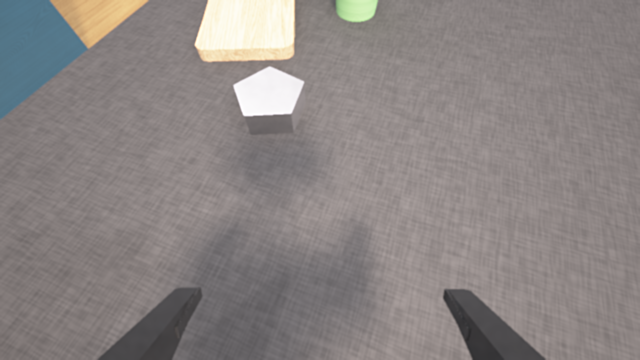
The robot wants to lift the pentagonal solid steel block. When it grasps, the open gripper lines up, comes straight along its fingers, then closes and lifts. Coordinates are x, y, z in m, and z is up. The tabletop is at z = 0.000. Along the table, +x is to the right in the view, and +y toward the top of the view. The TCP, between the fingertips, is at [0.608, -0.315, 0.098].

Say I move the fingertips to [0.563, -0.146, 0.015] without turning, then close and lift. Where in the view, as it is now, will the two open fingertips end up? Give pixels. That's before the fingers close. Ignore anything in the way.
[226, 102] and [314, 102]

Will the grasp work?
Yes
